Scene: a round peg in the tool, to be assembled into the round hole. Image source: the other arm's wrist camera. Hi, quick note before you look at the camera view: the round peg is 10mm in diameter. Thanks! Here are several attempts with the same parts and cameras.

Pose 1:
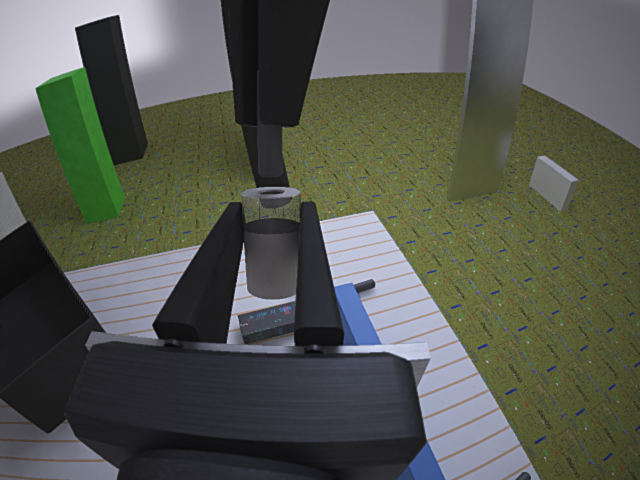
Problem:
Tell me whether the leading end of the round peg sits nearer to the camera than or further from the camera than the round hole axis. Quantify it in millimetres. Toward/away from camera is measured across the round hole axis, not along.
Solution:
0.0 mm
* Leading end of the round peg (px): [270, 175]

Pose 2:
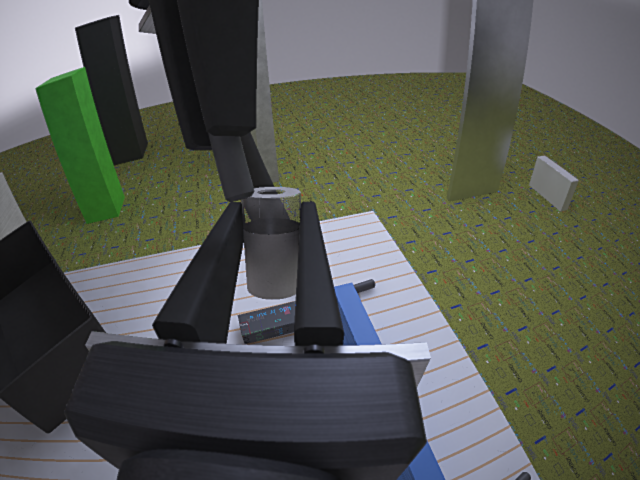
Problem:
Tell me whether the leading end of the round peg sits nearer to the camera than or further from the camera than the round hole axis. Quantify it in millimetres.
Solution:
29.3 mm nearer
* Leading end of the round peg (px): [240, 199]
